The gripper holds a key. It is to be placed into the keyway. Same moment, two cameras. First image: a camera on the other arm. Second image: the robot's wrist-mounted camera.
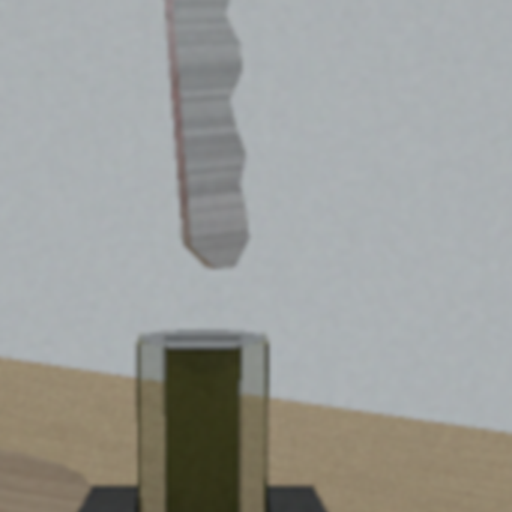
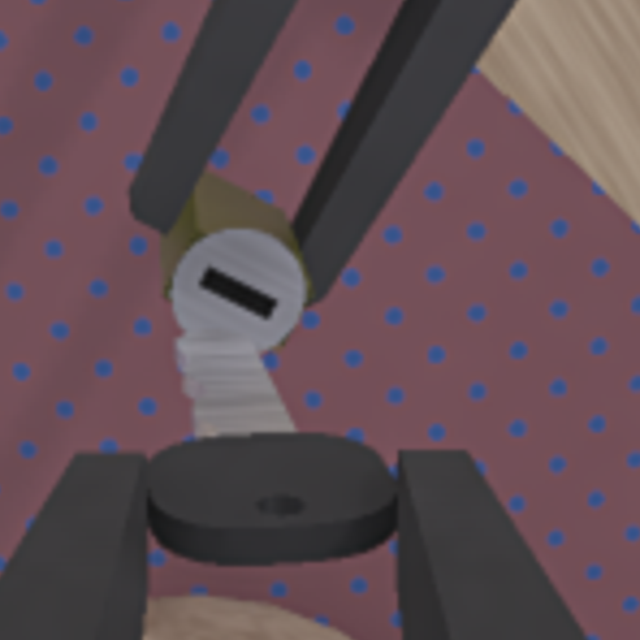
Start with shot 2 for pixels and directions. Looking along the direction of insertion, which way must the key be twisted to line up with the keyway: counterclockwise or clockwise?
clockwise

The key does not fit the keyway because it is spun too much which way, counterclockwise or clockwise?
counterclockwise

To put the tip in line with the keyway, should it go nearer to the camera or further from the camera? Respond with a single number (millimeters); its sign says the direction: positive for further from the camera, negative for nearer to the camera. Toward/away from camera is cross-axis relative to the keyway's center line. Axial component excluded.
-2

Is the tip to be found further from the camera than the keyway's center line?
yes

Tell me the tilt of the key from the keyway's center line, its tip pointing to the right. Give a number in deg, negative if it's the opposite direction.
-5

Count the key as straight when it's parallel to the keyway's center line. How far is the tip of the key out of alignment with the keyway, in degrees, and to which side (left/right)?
5 degrees, left
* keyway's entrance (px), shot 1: (202, 338)
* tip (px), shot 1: (221, 267)
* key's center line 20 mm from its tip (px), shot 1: (208, 92)
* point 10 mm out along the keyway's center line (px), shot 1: (202, 248)
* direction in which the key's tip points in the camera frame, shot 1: [0.07, 0.98, 0.19]
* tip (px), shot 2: (205, 339)
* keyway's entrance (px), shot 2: (238, 293)
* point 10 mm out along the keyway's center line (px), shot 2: (244, 321)
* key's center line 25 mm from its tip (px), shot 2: (240, 424)
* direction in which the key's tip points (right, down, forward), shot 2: [-0.17, -0.27, 0.95]
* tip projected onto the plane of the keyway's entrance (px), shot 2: (202, 317)
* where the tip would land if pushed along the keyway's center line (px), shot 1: (220, 333)

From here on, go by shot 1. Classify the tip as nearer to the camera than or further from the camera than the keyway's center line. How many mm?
4 mm further

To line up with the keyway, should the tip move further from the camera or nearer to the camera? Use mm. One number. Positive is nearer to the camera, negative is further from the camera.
4

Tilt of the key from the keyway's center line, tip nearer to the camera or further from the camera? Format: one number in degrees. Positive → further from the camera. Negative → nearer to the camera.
2

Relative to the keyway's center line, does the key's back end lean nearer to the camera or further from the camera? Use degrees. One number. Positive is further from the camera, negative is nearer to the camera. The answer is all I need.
-2
